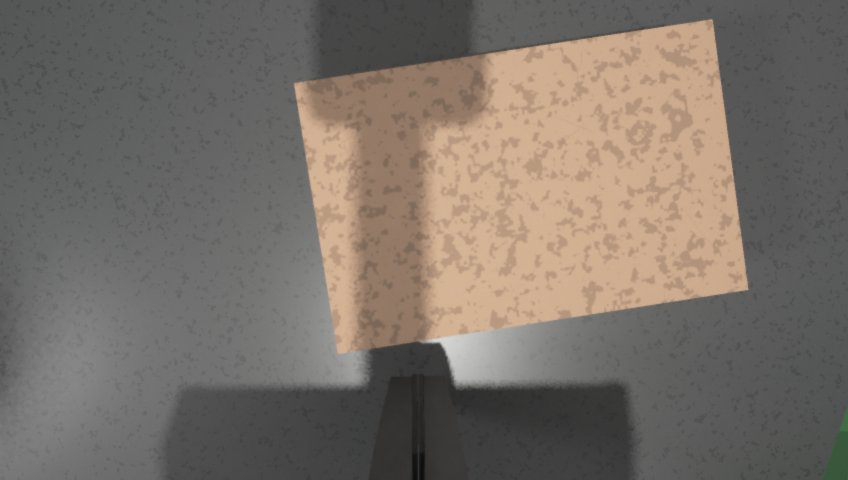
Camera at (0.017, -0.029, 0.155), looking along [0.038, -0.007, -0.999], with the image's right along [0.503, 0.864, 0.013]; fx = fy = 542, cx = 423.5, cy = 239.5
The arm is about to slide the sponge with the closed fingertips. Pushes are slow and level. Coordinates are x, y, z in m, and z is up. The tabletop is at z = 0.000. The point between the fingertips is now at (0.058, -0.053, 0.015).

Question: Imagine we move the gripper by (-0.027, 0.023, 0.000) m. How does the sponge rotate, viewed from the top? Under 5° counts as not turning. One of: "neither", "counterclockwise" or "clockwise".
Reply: clockwise
